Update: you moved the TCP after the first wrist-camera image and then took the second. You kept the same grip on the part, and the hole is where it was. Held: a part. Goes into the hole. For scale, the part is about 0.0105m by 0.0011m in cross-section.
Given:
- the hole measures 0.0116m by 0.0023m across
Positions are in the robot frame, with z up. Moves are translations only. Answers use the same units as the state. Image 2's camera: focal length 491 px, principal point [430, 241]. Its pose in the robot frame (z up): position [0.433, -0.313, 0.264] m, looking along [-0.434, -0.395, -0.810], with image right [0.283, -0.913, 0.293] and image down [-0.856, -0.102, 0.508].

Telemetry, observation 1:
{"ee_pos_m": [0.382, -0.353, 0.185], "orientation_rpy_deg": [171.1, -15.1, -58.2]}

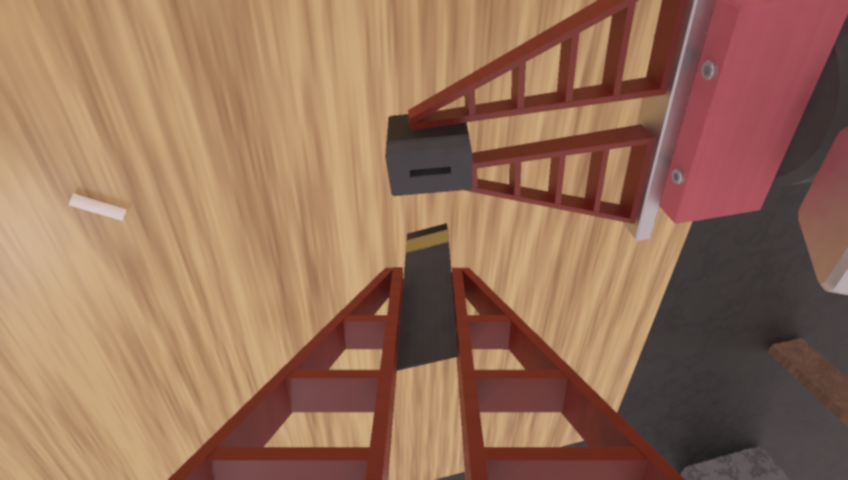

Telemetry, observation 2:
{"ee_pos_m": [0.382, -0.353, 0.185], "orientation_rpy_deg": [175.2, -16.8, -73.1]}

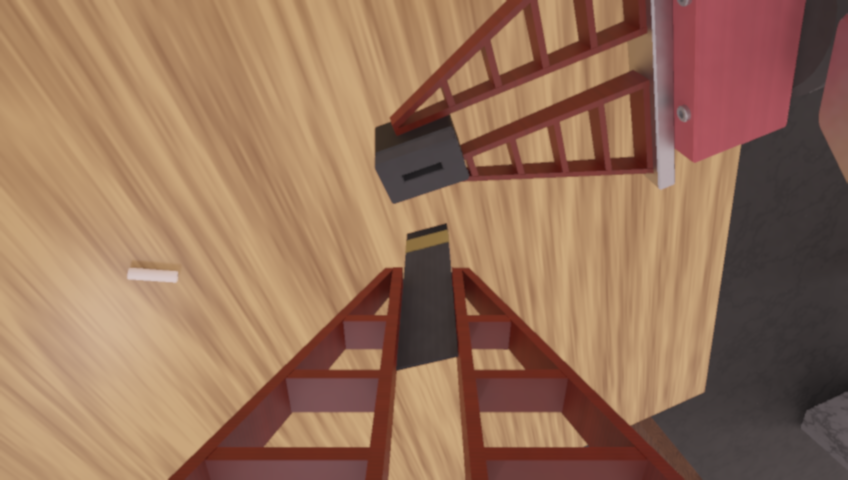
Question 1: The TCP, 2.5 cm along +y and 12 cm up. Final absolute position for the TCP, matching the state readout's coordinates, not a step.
[0.382, -0.328, 0.305]
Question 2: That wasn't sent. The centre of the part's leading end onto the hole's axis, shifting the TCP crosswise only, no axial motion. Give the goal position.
[0.386, -0.352, 0.186]
